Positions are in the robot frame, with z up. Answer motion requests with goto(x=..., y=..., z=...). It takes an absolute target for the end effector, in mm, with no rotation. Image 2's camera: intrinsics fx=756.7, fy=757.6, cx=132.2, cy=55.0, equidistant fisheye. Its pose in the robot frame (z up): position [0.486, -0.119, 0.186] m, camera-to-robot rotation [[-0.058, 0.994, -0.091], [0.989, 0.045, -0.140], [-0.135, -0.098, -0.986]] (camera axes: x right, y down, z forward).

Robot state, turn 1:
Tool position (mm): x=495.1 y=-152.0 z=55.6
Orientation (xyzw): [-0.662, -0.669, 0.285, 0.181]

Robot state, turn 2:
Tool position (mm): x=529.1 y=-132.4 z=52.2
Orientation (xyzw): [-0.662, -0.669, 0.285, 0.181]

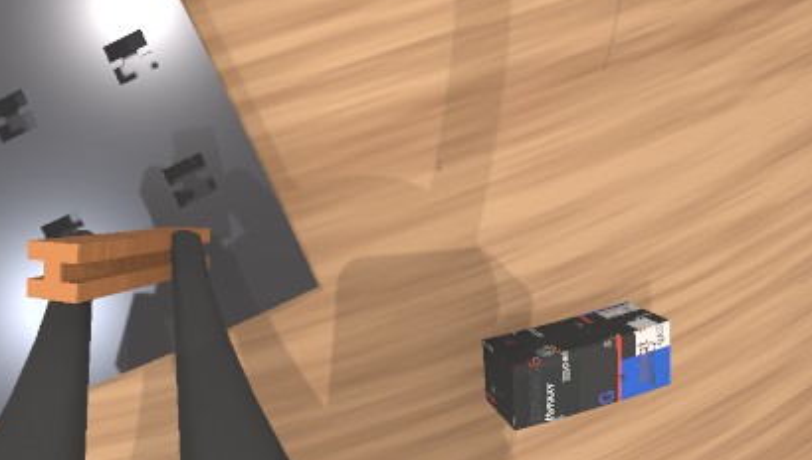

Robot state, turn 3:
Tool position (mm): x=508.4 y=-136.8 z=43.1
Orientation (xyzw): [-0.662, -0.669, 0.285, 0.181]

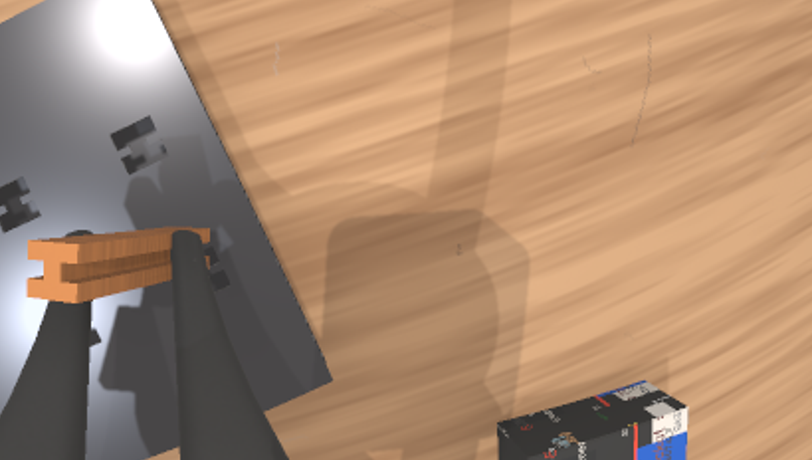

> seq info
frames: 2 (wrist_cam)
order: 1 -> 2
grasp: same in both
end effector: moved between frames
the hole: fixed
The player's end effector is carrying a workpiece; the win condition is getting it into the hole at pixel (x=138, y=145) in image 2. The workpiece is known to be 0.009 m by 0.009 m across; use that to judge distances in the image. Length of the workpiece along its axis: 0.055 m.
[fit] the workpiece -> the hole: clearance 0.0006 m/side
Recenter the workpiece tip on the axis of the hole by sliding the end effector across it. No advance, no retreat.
goto(x=486.9, y=-150.1, z=43.1)
